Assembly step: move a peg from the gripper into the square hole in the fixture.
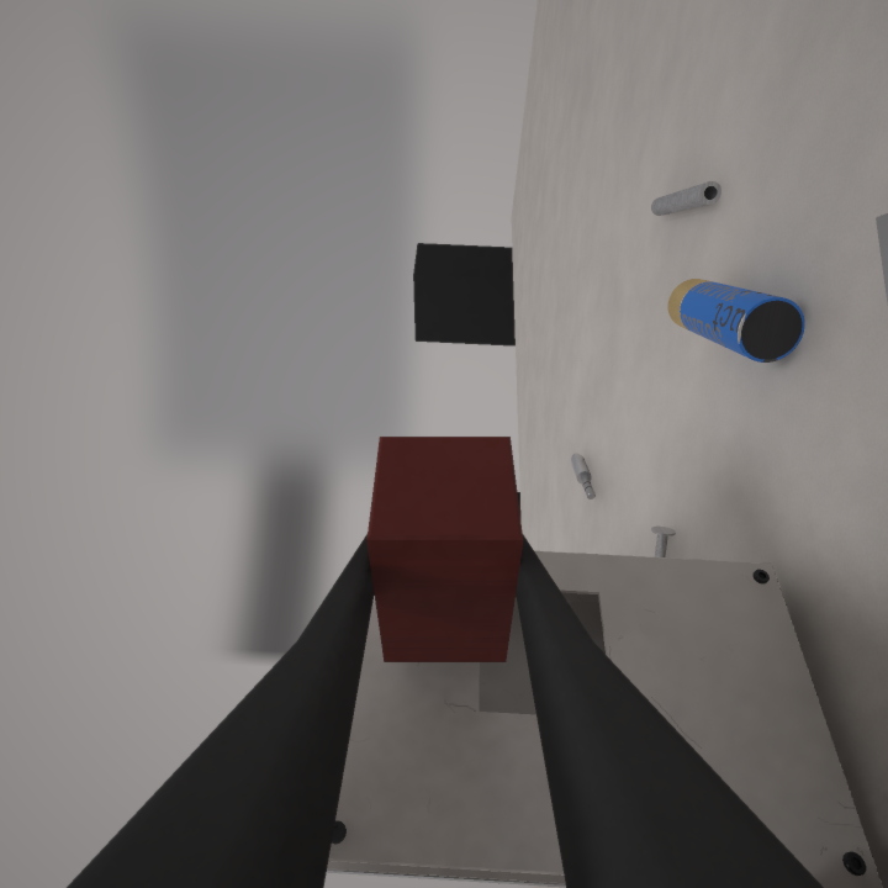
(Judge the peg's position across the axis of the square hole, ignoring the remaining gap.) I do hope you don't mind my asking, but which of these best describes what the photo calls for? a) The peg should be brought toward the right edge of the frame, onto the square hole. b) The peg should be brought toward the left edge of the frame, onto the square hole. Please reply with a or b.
a
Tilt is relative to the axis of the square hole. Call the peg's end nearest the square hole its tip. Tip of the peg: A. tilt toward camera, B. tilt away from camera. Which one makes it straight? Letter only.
B
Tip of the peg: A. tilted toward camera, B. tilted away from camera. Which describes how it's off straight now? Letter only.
A
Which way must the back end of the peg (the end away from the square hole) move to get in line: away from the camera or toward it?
Toward it
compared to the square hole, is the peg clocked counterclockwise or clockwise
counterclockwise
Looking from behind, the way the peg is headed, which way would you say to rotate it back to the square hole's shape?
Clockwise.
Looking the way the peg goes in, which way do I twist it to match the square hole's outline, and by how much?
Clockwise, 3°
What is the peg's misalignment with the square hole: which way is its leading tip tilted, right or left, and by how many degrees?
Right, 3 degrees
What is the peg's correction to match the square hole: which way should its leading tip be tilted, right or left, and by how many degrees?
Left, 3 degrees
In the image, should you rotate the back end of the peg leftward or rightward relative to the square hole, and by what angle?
Rightward, 3°
